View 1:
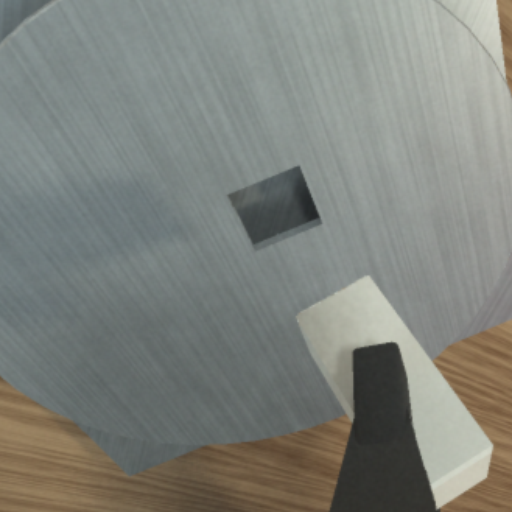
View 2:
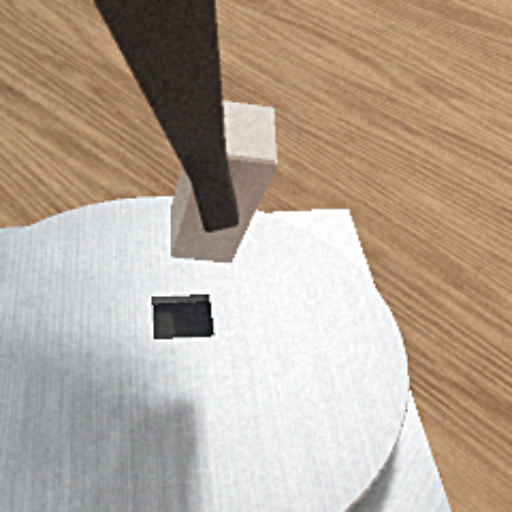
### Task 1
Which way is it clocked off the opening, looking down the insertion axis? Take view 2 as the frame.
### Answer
Clockwise
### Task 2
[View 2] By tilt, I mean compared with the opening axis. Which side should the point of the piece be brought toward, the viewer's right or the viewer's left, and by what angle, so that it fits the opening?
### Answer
The viewer's right, 12°
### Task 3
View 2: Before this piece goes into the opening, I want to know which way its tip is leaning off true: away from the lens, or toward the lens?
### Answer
Away from the lens
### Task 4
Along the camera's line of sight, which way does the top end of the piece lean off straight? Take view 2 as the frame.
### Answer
Toward the camera
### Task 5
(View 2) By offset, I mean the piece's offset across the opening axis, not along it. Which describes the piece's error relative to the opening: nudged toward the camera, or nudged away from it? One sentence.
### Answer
It's nudged toward the camera.
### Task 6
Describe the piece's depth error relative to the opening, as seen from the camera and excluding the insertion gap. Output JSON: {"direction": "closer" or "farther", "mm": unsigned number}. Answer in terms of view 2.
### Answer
{"direction": "closer", "mm": 5}
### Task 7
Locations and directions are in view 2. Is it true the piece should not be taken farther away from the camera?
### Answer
No
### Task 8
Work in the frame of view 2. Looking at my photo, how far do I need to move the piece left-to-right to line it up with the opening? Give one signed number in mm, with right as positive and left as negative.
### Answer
-5 mm
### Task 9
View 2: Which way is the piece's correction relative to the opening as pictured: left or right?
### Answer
Left
